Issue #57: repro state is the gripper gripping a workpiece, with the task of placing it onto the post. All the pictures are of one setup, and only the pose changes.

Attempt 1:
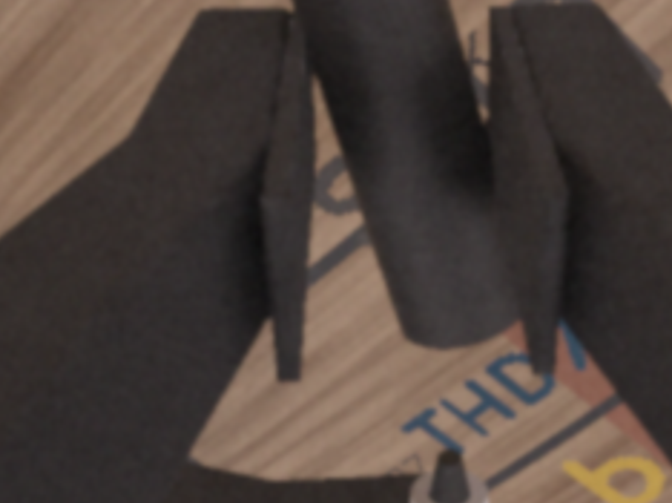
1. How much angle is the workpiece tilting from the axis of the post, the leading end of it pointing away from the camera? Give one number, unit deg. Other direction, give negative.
-4

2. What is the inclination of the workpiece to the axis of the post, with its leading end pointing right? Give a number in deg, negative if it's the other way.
+16

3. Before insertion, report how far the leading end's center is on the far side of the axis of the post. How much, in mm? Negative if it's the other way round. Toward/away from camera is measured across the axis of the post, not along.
+0.1
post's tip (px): (449, 457)
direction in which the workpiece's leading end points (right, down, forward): [0.26, 0.93, 0.27]

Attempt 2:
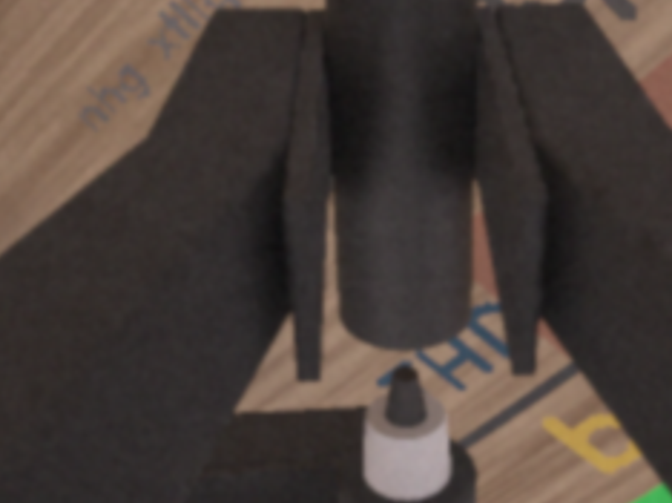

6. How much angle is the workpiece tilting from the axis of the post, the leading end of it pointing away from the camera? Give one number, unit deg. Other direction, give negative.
0

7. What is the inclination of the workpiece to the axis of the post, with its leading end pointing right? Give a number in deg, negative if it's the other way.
0

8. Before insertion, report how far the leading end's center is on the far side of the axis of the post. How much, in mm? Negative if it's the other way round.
-0.2
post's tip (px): (405, 373)
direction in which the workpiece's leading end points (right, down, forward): [-0.01, 0.94, 0.35]

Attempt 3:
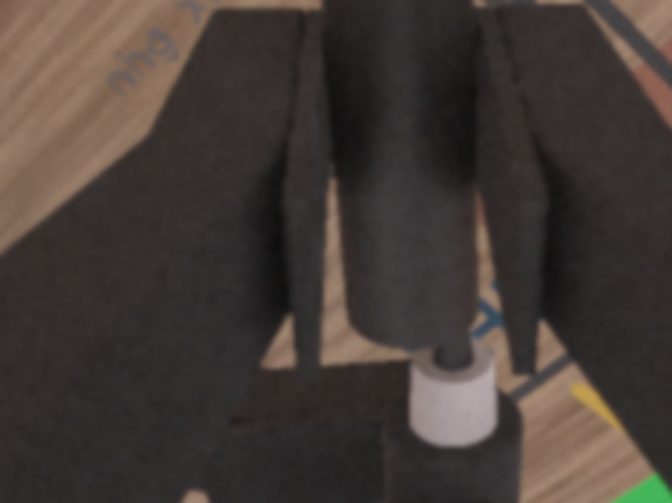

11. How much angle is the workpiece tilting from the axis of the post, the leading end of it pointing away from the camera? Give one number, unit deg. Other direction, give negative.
+1

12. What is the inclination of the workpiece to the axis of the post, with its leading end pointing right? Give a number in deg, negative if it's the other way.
+2

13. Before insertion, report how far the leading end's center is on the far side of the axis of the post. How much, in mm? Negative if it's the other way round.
-2.4
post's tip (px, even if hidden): (453, 316)
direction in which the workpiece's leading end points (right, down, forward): [0.02, 0.93, 0.36]

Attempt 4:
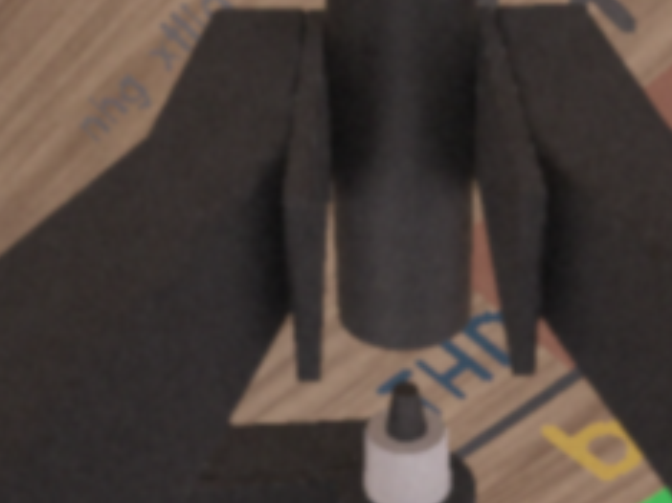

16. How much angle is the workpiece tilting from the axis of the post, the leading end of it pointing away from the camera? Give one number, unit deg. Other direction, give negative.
0

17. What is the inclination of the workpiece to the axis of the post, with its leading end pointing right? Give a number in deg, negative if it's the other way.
0

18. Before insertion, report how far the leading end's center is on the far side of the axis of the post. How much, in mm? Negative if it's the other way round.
0.0
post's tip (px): (405, 388)
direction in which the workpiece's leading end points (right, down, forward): [-0.02, 0.94, 0.35]

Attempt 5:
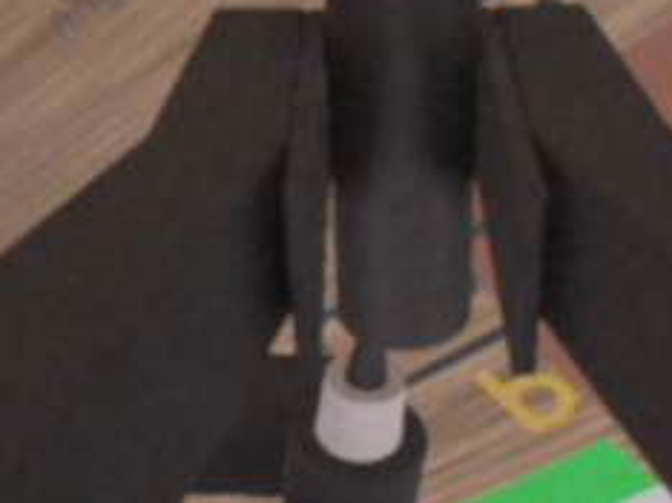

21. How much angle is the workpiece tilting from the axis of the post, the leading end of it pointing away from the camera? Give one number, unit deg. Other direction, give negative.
-4

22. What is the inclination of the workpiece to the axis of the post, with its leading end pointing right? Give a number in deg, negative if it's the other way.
+8

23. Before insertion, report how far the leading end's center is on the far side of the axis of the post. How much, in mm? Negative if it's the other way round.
-1.0
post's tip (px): (370, 337)
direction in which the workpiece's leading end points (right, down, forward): [-0.02, 0.94, 0.35]
